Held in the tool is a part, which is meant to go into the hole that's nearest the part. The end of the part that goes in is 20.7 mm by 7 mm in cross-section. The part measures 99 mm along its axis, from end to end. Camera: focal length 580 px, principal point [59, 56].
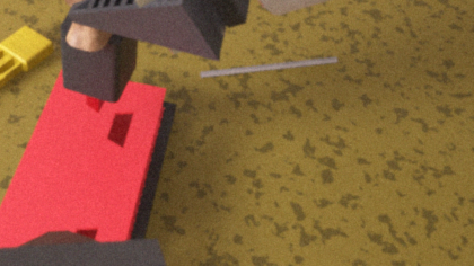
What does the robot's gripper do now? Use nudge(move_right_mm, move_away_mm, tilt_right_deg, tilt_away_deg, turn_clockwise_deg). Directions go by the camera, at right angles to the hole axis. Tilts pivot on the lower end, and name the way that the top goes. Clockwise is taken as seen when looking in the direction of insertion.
nudge(9.8, -3.4, -1, 0, -6)

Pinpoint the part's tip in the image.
[99, 96]

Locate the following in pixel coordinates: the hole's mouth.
[120, 127]

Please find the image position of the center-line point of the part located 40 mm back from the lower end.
[100, 33]

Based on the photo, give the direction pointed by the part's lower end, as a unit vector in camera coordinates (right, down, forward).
[0.05, 0.71, 0.71]

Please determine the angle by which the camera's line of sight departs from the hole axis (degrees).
38°

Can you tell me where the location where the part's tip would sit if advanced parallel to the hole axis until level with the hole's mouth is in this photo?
[100, 121]
